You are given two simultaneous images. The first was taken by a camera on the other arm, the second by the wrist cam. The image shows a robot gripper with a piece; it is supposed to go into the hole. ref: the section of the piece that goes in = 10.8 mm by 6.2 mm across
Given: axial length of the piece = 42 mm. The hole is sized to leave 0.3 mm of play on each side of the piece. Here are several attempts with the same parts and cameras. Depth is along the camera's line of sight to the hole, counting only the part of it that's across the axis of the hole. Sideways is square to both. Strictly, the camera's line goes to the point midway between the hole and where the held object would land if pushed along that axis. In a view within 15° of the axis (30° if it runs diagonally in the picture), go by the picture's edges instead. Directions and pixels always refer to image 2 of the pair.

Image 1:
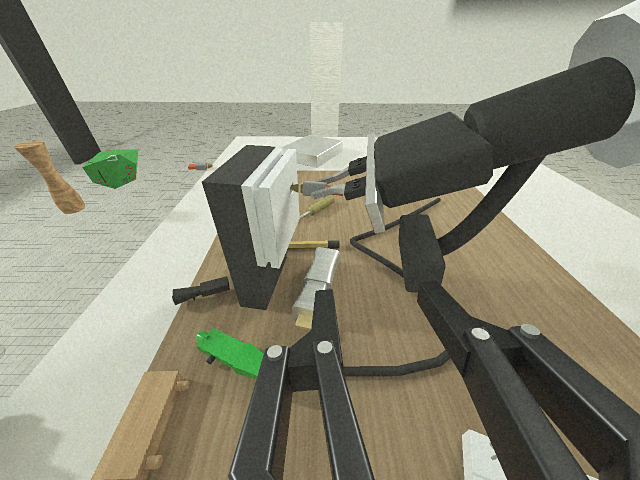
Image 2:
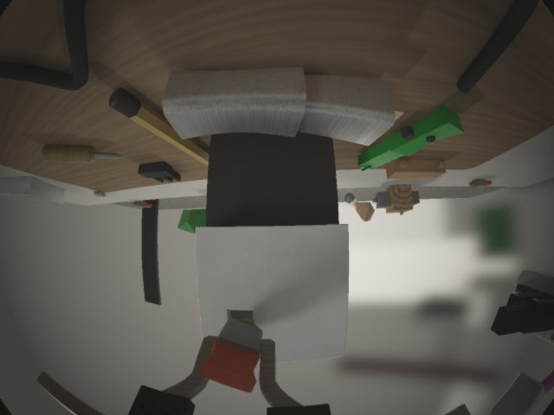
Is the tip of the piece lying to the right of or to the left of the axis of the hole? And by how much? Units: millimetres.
3.6 mm right
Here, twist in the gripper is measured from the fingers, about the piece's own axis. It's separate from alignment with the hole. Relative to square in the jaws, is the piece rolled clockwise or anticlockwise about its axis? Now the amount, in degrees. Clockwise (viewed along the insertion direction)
20° clockwise
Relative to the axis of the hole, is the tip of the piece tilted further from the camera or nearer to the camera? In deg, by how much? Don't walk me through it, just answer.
0°
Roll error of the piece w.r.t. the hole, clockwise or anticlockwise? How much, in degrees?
20° clockwise
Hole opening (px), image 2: (240, 317)
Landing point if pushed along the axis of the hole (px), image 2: (246, 323)
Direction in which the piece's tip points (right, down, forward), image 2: [0.00, 0.13, 0.99]
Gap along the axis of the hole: 0.1 mm

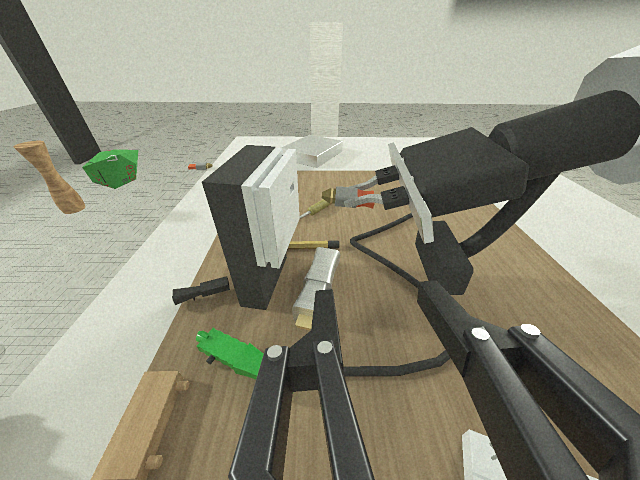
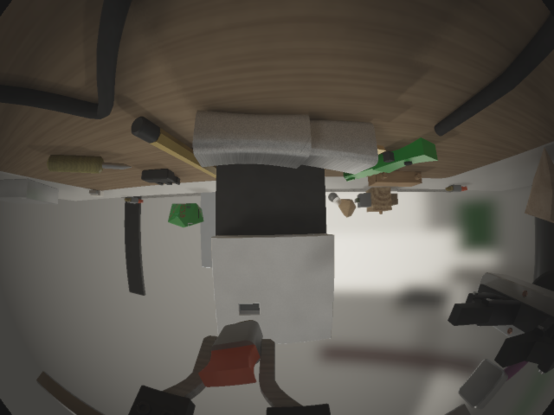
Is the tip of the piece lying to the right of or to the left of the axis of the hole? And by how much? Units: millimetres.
0.9 mm left
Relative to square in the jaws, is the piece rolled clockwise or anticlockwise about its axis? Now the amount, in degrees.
15° anticlockwise
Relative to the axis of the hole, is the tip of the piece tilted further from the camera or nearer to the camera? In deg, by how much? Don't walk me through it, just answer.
2° further
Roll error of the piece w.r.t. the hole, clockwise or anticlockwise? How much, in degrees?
15° anticlockwise
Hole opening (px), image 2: (249, 309)
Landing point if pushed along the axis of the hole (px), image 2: (248, 303)
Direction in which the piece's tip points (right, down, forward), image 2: [0.00, 0.13, 0.99]
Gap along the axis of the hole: 24.5 mm
